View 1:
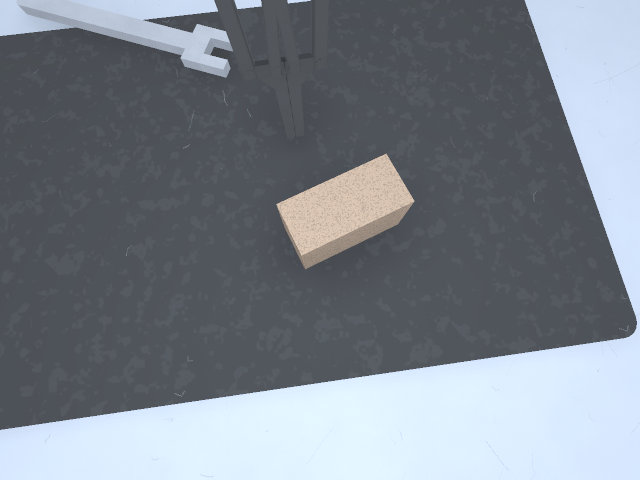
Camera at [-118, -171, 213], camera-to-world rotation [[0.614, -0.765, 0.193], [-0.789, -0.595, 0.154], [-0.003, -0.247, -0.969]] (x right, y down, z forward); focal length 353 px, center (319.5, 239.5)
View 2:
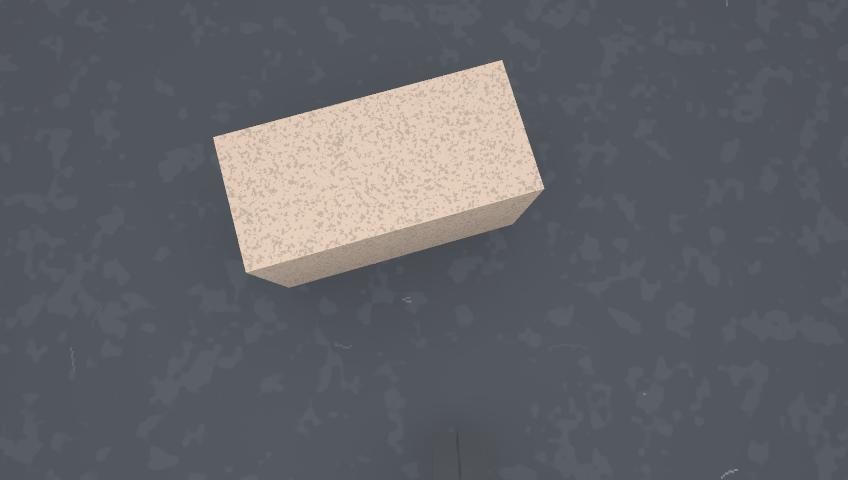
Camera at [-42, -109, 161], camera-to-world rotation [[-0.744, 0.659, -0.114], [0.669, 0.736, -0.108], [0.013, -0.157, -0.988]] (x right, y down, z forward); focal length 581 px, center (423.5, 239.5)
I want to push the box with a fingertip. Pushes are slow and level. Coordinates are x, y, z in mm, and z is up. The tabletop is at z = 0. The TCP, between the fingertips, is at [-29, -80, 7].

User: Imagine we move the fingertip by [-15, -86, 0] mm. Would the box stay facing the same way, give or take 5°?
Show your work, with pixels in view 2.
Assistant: The push goes from [455, 451] to [284, 167].
In view 2, it goes mostly up.
The center of mass is at [383, 186]. Projected to the push's height, it's at [386, 199].
The push's line passes left of the center of mass.
Pushing up, left of the center of mass, turns it clockwise.
Answer: No
